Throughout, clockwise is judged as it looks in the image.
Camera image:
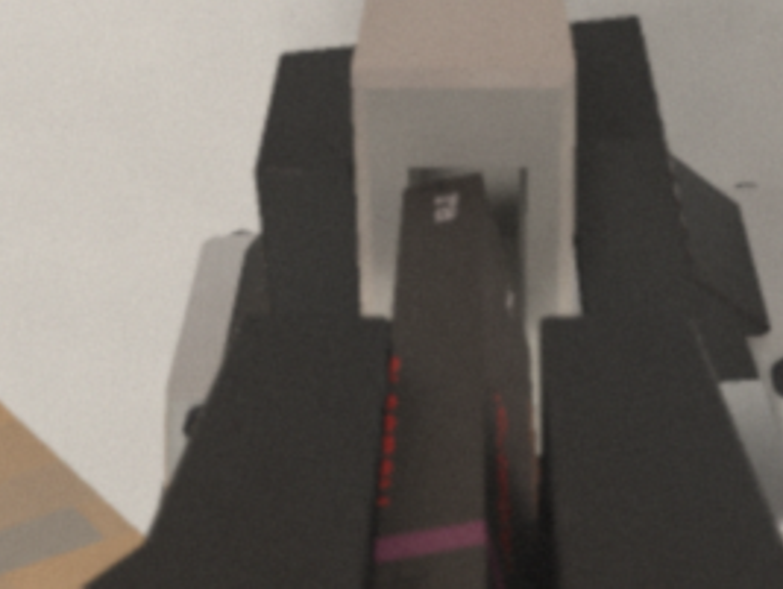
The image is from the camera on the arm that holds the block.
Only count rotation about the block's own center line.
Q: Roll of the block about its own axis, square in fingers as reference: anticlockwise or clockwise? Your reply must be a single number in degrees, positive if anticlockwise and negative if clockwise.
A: 13

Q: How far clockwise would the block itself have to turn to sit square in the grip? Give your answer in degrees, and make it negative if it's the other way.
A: 13
